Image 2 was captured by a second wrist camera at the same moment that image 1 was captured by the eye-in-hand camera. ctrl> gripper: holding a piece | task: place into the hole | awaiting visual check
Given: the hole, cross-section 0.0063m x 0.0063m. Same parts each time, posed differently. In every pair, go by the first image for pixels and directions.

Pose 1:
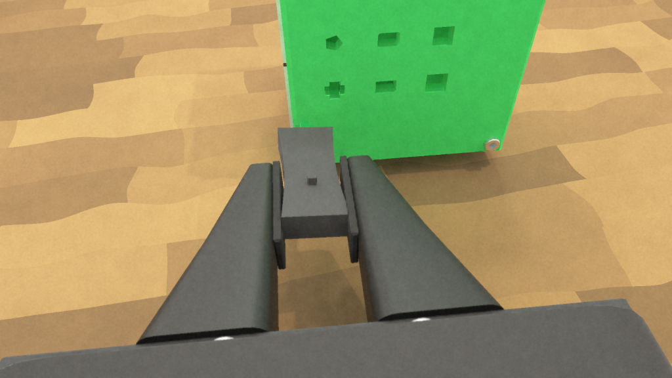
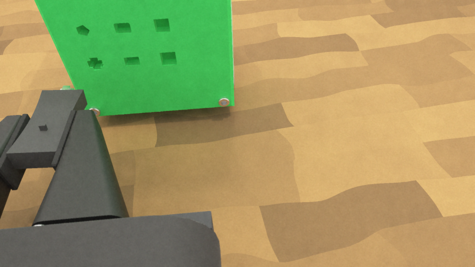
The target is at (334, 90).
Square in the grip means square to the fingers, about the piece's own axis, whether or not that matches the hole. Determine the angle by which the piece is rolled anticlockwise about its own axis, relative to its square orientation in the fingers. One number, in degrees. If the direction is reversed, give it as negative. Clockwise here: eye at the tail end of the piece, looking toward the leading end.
-5
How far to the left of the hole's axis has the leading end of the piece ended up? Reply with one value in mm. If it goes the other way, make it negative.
10.8
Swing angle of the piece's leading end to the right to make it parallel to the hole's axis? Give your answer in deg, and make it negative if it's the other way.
2
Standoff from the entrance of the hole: 12.1 mm

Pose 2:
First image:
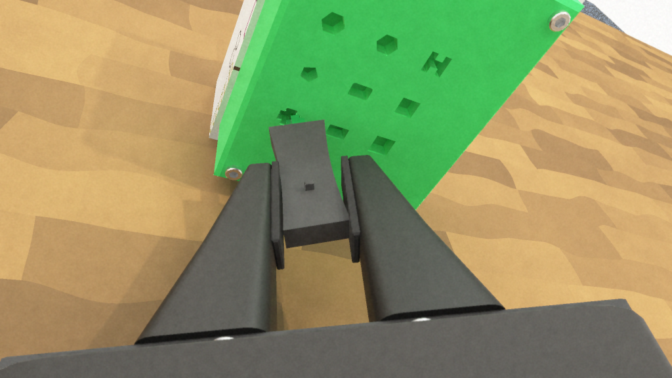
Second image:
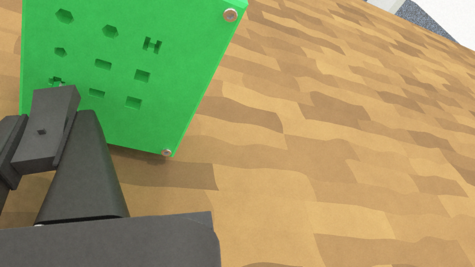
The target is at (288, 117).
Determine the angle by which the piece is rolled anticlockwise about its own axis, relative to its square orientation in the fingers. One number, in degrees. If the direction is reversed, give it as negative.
0
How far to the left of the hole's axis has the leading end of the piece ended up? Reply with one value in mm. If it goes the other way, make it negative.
-2.0
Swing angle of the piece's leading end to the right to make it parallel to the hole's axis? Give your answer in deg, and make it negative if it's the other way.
5
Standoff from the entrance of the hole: 2.4 mm

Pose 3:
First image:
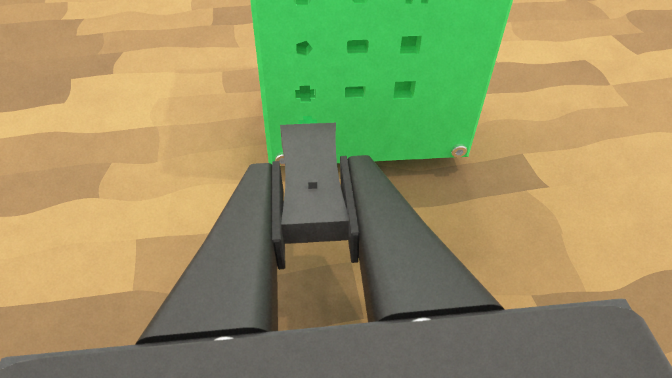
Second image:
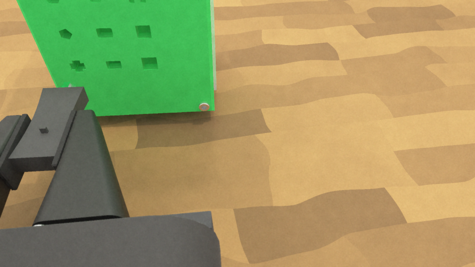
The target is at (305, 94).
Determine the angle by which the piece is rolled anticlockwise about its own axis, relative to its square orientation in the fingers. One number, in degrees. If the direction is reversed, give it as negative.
-2
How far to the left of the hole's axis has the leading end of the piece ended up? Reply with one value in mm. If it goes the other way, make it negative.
0.0
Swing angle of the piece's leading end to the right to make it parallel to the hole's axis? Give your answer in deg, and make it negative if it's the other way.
0
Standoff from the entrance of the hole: 15.1 mm
